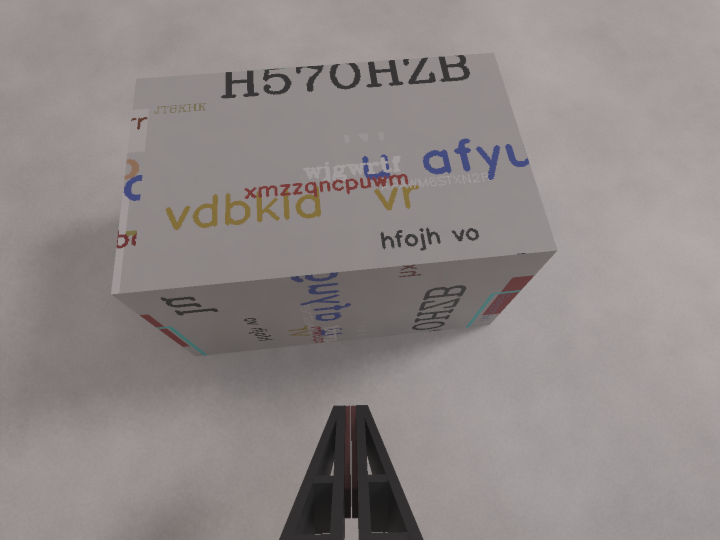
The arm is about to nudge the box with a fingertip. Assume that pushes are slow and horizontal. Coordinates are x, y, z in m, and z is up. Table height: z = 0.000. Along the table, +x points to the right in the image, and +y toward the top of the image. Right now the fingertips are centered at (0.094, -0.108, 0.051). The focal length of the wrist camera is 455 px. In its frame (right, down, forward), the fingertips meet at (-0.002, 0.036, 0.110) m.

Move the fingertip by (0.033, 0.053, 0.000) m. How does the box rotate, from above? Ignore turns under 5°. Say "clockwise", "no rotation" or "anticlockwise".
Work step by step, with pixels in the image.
The push goes from (350, 418) to (466, 227).
In the image, it goes mostly up.
The center of mass is at (333, 216). Projected to the push's height, it's at (330, 182).
The push's line passes right of the center of mass.
Pushing up, right of the center of mass, turns it counterclockwise.
Answer: anticlockwise
